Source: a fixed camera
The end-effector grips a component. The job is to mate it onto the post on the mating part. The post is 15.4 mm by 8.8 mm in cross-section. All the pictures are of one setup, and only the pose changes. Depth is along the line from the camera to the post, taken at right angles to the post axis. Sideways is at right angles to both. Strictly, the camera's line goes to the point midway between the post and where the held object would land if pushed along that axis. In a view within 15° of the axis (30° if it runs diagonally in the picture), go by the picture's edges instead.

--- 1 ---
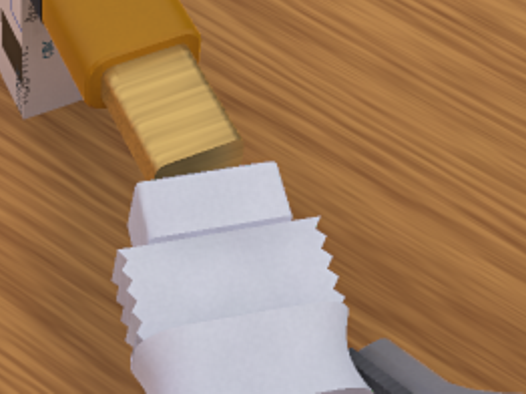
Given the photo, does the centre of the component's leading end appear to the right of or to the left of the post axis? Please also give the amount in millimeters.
1.7 mm left
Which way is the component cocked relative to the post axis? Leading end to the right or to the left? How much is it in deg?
13° right
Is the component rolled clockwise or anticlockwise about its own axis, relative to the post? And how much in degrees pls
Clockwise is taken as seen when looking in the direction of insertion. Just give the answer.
1° clockwise
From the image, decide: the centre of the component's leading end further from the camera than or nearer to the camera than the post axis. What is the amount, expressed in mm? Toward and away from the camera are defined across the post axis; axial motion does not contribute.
1.2 mm further
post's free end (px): (199, 168)
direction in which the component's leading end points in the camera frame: [-0.20, -0.81, 0.56]

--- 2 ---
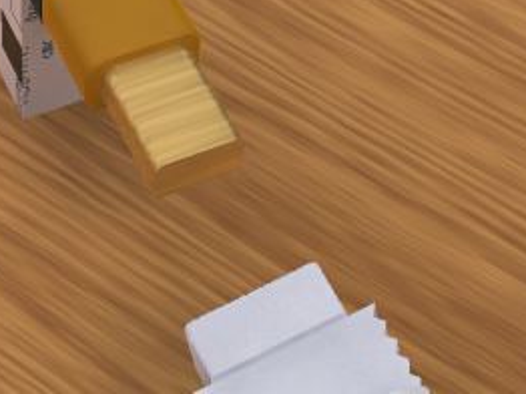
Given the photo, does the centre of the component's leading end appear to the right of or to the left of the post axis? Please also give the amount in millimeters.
3.5 mm left
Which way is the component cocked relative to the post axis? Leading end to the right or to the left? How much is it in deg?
0°
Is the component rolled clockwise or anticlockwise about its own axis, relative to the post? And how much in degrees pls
12° anticlockwise
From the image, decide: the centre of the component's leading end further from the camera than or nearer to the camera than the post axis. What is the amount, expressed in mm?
8.6 mm further
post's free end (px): (199, 168)
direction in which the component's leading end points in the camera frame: [-0.39, -0.67, 0.63]

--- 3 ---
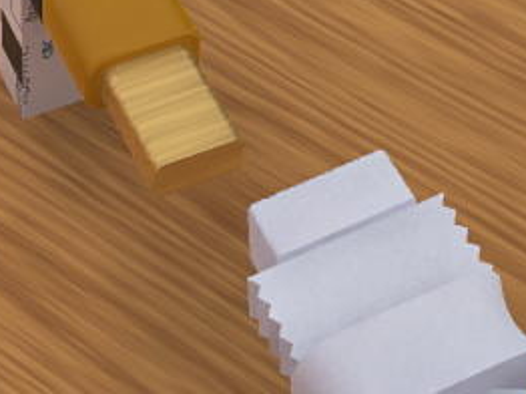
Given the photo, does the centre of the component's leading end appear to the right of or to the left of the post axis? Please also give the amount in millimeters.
12.6 mm right
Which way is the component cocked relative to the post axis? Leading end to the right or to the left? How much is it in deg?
0°
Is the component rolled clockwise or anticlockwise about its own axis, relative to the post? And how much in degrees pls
7° anticlockwise
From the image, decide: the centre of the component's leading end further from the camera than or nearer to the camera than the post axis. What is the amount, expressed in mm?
4.1 mm nearer
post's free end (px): (199, 168)
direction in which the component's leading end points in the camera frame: [-0.39, -0.67, 0.63]
